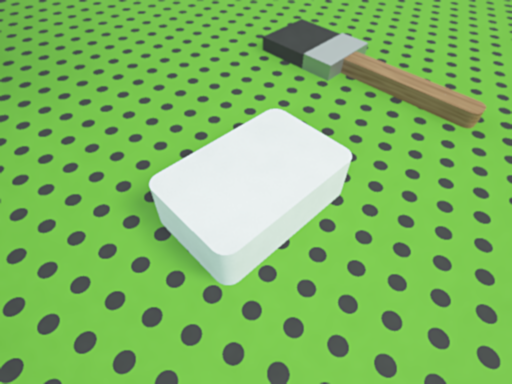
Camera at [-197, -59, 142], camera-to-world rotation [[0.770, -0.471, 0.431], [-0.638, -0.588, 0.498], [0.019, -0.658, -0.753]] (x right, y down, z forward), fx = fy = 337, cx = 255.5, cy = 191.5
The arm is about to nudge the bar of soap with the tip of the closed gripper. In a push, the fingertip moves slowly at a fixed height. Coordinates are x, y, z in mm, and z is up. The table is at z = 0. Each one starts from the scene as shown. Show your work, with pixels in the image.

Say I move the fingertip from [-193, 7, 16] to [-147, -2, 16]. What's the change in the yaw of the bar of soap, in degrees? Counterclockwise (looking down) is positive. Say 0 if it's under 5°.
Center of mass: [254, 185]
Path: [149, 300] to [255, 251]
Looking along the push, its line passes 36 mm right of the center of mass.
Pushing on the right turns it counterclockwise.
Answer: 18

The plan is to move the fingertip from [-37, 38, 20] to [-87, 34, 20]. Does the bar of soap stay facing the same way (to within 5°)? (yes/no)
Center of mass: [254, 185]
Path: [351, 106] to [298, 142]
Looking along the push, its line passes 2 mm right of the center of mass.
That leaves almost no lever to turn it.
Answer: yes

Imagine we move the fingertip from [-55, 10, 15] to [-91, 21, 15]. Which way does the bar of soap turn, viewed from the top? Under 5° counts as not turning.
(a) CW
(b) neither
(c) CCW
Center of mass: [254, 185]
Path: [367, 149] to [308, 167]
The line of the push goes through the center of mass.
That leaves almost no lever to turn it.
Answer: b

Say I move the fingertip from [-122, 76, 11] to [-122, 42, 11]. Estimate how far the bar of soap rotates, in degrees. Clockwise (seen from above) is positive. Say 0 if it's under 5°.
Center of mass: [254, 185]
Path: [204, 141] to [239, 174]
The line of the push goes through the center of mass.
That leaves almost no lever to turn it.
Answer: 0
